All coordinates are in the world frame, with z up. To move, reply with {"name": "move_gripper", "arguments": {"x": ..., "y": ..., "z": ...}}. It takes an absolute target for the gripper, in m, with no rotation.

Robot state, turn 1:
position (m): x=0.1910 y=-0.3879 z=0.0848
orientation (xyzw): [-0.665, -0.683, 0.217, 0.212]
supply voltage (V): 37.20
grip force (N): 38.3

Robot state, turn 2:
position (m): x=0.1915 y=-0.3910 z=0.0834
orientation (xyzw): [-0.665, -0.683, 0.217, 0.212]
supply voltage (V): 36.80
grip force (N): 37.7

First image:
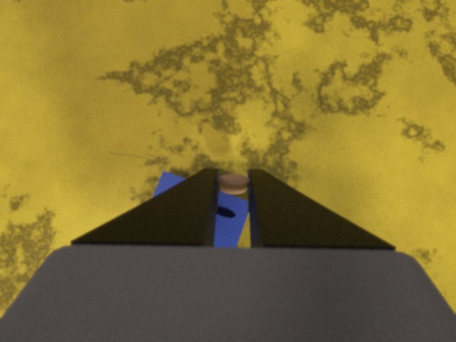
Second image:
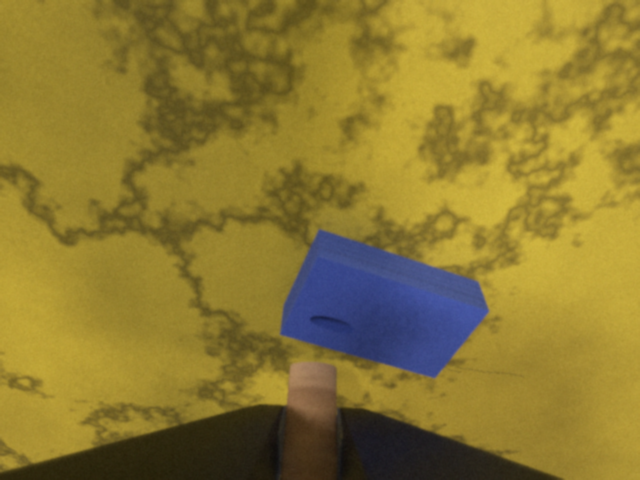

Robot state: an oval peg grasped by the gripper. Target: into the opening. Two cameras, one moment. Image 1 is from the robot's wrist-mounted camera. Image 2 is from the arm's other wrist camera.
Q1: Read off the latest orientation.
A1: [-0.665, -0.683, 0.217, 0.212]
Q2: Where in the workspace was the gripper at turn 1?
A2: x=0.1910 y=-0.3879 z=0.0848
